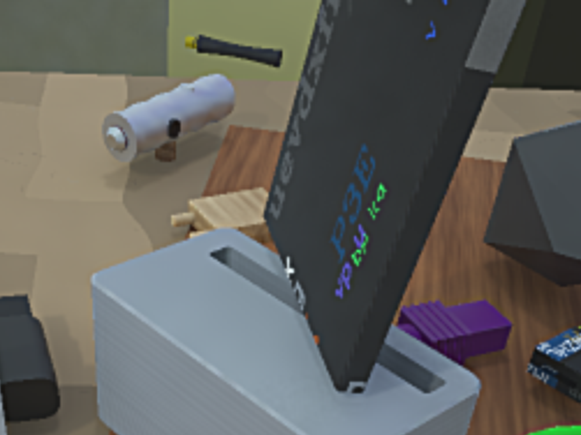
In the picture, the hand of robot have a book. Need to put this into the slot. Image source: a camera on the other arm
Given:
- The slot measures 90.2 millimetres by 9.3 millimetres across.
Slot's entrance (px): (319, 313)
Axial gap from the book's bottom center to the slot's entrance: 4.2 mm
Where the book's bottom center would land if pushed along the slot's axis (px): (306, 308)

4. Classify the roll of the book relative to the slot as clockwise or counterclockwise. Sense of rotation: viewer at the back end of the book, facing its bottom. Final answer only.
Clockwise

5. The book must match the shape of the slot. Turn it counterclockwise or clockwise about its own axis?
Counterclockwise

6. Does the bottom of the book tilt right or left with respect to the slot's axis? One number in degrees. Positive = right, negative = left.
-10

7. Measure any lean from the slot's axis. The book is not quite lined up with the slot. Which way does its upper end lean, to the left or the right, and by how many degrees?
To the right, 10°
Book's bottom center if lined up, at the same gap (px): (321, 301)
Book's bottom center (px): (307, 295)
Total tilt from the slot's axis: 10 deg
